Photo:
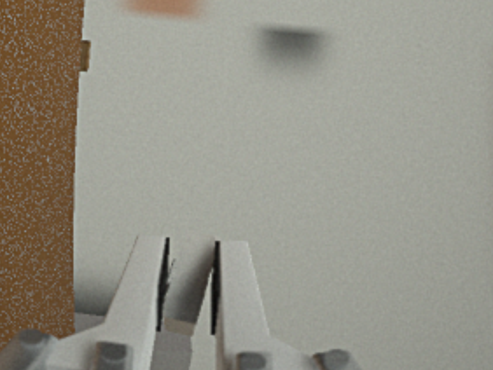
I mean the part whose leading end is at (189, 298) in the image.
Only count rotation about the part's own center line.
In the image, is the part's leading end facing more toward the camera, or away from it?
Away

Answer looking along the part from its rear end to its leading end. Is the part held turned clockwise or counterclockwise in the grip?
Clockwise
